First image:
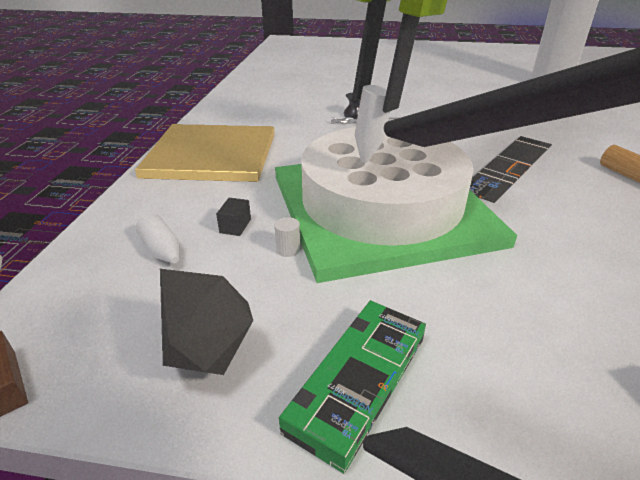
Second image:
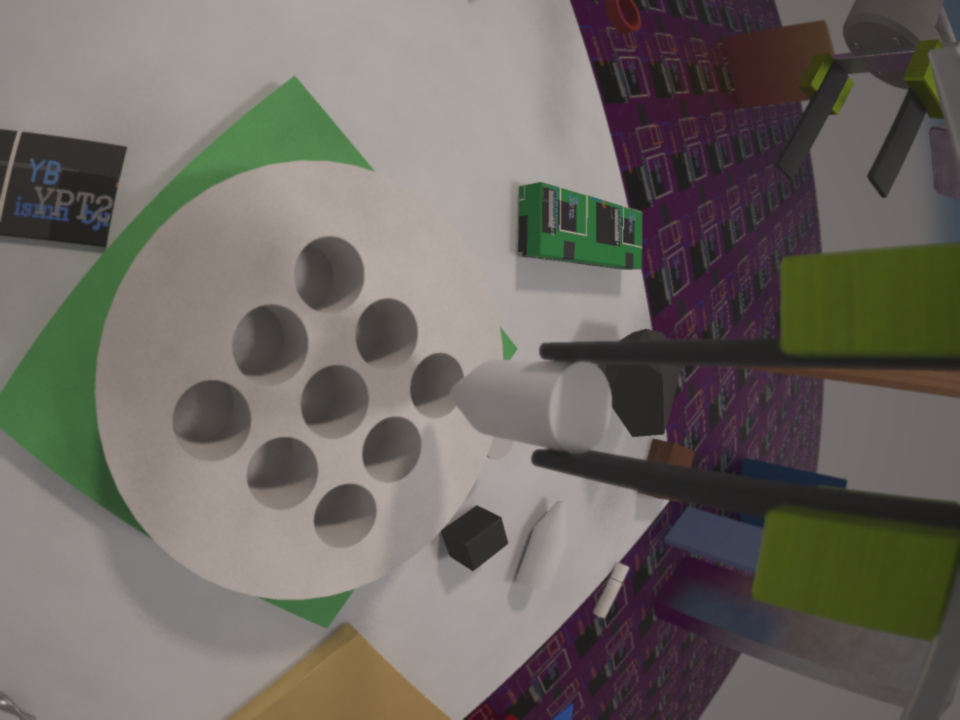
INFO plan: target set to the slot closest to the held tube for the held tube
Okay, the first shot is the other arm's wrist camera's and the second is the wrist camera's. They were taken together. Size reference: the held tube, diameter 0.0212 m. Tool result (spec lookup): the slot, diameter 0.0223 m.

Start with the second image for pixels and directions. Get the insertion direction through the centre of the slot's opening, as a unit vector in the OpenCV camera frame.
[-0.64, -0.11, 0.76]
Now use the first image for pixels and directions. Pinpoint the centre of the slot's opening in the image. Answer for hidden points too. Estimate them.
(362, 178)
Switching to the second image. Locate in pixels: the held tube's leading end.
(457, 393)
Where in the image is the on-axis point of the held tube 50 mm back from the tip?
(575, 407)
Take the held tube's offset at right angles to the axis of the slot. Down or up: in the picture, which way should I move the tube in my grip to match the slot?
up
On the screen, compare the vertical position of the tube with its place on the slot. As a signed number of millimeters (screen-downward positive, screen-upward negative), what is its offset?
+0.8 mm
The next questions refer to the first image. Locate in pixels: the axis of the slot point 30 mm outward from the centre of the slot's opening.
(364, 140)
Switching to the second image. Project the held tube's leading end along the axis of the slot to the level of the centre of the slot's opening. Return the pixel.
(433, 387)
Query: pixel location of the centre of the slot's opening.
(438, 385)
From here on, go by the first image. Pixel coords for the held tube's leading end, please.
(364, 161)
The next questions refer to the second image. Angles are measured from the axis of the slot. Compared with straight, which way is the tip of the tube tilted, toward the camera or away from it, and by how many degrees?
Away from the camera, 5.9°
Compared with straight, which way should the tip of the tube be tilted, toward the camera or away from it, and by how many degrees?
Toward the camera, 5.9°
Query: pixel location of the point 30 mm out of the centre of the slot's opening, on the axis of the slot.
(499, 401)
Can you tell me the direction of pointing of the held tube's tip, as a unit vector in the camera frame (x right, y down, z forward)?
[-0.58, -0.01, 0.81]
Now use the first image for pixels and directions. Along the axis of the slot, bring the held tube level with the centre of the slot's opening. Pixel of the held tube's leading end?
(363, 176)
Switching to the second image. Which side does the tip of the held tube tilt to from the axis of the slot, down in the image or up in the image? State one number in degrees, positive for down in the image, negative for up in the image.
4.4
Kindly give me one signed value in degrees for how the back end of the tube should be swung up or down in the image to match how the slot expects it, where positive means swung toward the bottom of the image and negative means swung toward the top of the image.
+4.4°
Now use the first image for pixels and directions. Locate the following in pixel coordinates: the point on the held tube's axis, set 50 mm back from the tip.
(378, 93)
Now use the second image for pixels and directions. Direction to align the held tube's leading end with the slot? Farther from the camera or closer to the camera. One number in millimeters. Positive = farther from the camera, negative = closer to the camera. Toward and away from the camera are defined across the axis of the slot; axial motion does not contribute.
1.9
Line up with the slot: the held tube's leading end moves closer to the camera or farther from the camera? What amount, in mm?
farther, 1.9 mm
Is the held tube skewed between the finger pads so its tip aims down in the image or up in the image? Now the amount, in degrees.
0.0°
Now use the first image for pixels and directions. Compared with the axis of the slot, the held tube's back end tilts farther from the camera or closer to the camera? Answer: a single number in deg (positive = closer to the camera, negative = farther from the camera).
-1.3
